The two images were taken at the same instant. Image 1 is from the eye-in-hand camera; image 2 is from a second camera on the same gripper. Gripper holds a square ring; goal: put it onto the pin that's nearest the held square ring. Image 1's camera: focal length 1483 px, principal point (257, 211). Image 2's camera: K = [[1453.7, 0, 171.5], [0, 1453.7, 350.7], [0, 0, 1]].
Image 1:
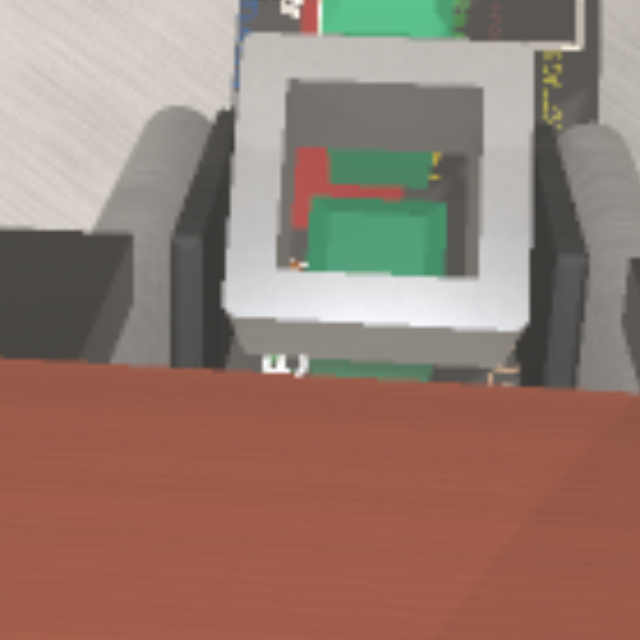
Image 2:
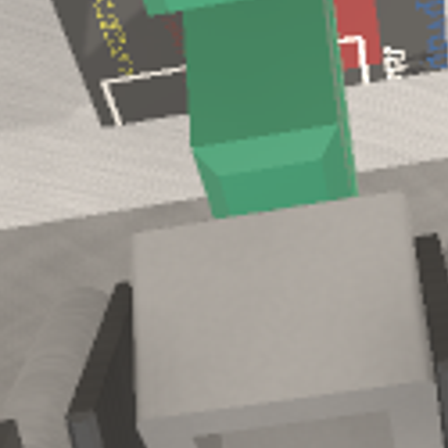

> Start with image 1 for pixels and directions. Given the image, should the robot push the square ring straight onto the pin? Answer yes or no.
Yes. It's lined up and straight, so guide it straight on.
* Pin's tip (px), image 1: (375, 260)
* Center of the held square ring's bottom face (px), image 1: (378, 233)
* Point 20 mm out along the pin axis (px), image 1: (378, 203)
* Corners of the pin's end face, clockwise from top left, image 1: (329, 211), (426, 215), (422, 310), (324, 305)
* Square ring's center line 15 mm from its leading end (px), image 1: (380, 186)
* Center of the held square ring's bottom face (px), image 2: (284, 284)
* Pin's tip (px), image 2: (277, 198)
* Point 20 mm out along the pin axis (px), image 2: (295, 391)
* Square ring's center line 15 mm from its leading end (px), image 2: (299, 437)
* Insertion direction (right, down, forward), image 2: [-0.04, -0.86, 0.51]
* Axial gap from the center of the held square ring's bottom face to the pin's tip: 9.1 mm
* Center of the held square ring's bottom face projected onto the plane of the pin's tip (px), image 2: (276, 200)
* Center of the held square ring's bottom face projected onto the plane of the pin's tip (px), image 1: (377, 257)
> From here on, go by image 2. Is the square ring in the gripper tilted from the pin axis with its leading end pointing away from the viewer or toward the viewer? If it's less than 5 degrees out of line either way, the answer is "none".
none
